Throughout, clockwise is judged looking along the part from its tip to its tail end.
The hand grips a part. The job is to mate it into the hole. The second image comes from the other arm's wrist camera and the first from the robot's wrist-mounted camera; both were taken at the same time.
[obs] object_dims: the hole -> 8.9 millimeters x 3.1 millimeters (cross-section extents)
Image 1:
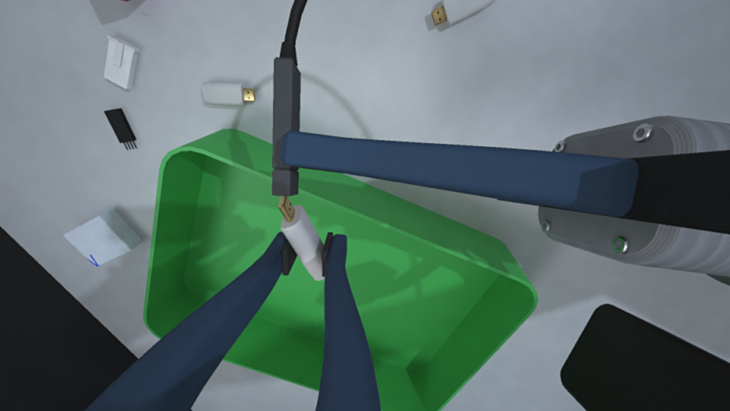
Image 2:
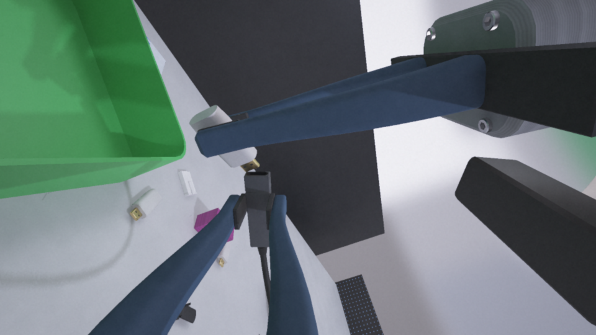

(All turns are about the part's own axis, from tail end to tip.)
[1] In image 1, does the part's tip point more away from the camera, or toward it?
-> Toward

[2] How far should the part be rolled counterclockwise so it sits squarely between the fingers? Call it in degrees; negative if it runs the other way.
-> -8.7
